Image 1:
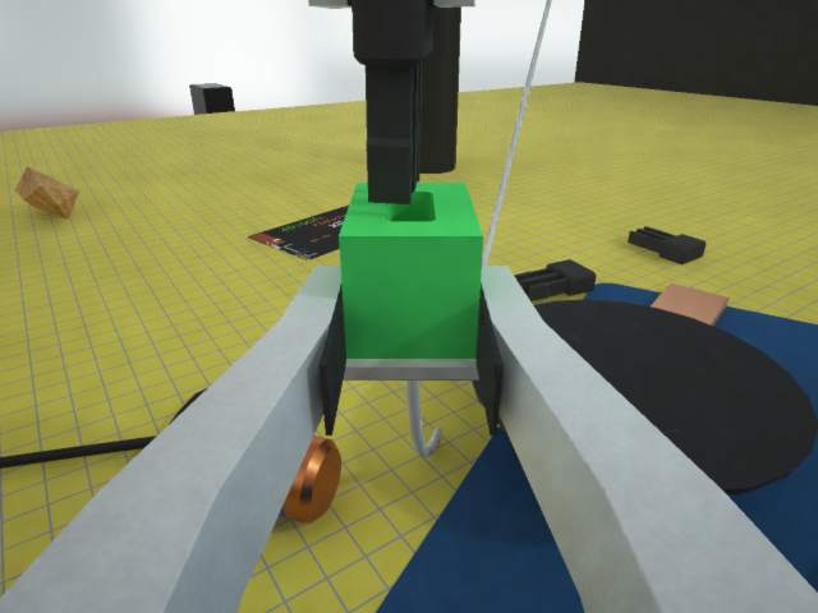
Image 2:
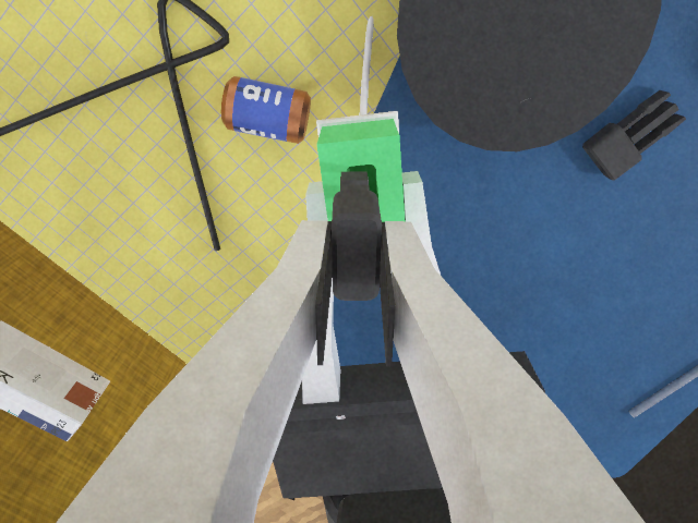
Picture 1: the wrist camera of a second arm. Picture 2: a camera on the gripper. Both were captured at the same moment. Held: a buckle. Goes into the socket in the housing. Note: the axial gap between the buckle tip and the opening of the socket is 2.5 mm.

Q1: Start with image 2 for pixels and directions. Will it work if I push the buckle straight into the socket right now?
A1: Not yet. Turn the buckle 7° counterclockwise, as seen from its rear end. Move the buckle 3 mm right. Then push it straight in.
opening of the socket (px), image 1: (411, 205)
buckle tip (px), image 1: (395, 190)
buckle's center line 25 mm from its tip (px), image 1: (395, 27)
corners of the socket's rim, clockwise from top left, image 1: (389, 191), (432, 191), (436, 221), (386, 221)
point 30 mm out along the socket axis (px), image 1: (411, 7)
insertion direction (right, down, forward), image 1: [0.00, 0.89, 0.46]
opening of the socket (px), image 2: (363, 196)
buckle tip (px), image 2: (353, 197)
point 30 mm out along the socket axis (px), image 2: (366, 244)
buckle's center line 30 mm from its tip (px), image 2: (355, 250)
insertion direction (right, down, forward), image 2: [0.01, -0.47, 0.88]
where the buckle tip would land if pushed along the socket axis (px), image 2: (353, 194)
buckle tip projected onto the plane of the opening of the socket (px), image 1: (395, 204)
